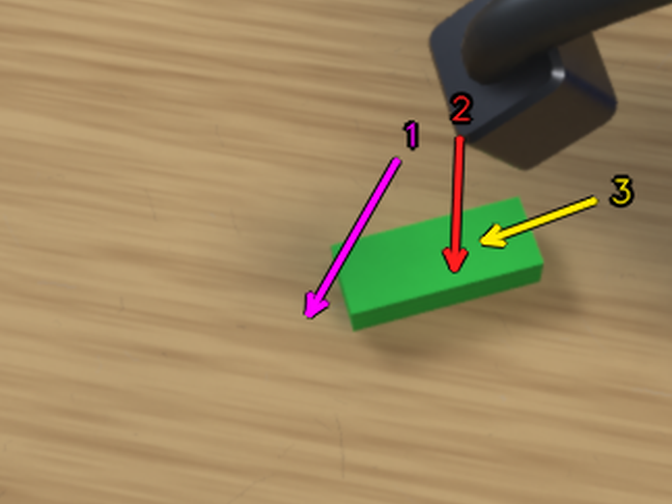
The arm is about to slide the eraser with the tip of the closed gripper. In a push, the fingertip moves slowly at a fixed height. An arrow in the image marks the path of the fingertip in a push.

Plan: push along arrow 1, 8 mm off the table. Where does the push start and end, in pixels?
From [396, 161] to [309, 313]

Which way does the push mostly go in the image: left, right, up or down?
down

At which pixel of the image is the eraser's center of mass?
[436, 263]

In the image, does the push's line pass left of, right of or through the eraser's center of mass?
Left of it

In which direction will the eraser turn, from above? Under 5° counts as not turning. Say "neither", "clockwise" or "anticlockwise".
anticlockwise
